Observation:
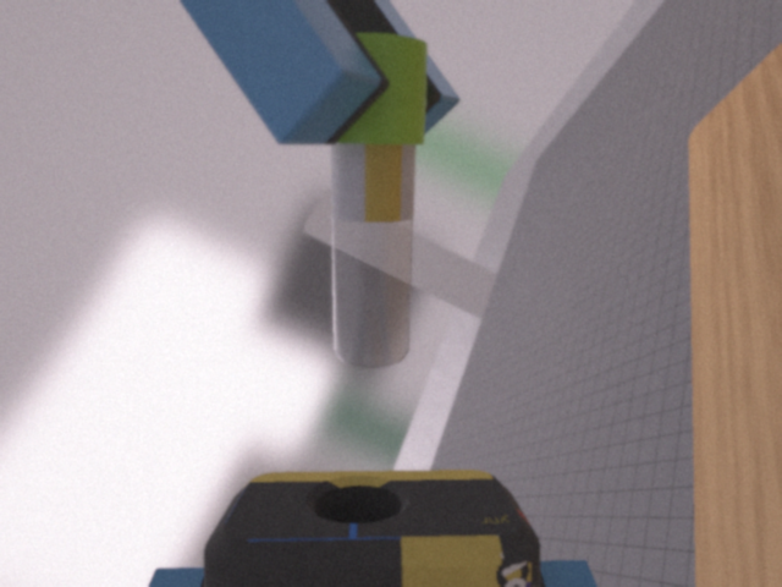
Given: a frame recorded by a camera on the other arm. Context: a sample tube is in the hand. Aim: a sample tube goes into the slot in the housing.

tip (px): (371, 353)
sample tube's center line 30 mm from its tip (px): (373, 131)
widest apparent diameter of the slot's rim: 88 px
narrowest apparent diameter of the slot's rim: 41 px
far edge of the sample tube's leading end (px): (371, 340)
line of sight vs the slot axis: 65 degrees
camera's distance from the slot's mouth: 8.0 cm
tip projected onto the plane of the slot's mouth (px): (371, 502)
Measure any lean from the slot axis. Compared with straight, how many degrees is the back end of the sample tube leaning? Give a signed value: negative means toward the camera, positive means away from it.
-14°
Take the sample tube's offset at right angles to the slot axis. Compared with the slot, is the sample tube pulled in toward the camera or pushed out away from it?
Pulled in
